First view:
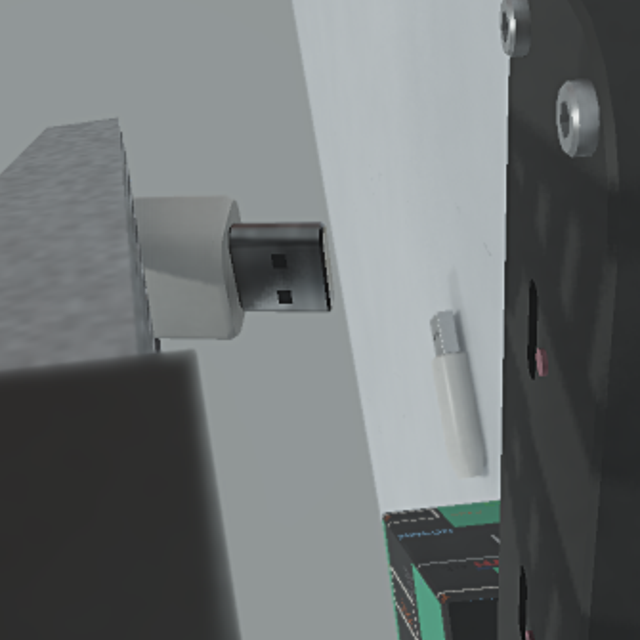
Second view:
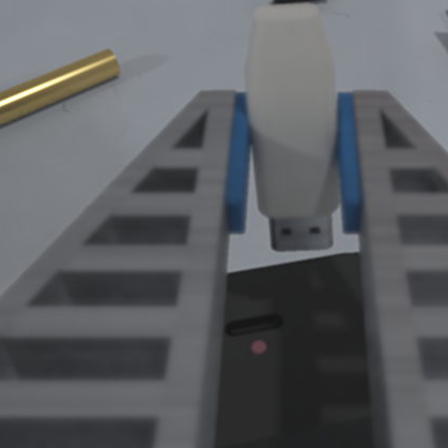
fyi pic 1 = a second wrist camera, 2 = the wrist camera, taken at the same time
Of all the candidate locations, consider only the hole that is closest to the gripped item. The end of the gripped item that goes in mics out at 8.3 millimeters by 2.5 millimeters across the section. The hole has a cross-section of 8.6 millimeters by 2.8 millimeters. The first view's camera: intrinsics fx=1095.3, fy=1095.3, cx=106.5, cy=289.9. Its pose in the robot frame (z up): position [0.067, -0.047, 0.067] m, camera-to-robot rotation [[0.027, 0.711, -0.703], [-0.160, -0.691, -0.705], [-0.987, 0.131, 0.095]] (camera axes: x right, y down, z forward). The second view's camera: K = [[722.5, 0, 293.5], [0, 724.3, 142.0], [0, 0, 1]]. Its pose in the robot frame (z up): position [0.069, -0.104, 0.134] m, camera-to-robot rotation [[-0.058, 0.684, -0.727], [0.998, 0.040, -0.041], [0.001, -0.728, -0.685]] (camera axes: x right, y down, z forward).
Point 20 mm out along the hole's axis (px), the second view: (245, 224)
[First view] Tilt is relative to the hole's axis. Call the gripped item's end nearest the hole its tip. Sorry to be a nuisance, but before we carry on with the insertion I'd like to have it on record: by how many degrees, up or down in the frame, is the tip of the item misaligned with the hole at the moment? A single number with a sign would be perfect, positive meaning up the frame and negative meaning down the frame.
-5°
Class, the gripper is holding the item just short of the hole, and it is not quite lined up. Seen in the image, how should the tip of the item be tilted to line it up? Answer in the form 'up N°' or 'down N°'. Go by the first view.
up 5°
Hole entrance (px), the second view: (254, 324)
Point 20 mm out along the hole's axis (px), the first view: (266, 349)
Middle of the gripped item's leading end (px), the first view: (328, 268)
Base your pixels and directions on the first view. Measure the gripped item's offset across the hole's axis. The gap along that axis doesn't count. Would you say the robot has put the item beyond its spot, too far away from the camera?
No
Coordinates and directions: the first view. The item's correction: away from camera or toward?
Away from the camera.
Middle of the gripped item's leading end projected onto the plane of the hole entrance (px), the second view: (303, 317)
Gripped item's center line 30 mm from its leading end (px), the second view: (287, 29)
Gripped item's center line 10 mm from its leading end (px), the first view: (198, 268)
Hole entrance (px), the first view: (532, 330)
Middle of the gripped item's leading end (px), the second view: (302, 246)
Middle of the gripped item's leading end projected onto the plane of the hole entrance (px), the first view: (536, 250)
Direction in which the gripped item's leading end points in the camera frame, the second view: [0.06, 0.88, 0.47]
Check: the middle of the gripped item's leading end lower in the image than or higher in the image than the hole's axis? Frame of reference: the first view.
Higher
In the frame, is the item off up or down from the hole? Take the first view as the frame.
up
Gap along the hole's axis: 14.8 mm
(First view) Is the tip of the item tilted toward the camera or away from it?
toward
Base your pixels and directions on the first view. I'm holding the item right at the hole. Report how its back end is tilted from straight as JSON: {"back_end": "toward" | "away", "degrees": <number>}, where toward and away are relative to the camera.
{"back_end": "away", "degrees": 9}
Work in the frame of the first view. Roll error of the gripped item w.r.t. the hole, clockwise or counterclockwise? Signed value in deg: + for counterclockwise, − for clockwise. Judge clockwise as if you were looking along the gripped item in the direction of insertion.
-12
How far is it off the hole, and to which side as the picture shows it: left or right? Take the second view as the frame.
7.2 mm to the right
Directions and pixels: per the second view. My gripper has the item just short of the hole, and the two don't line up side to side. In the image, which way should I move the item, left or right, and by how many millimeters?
Left, 7.2 mm
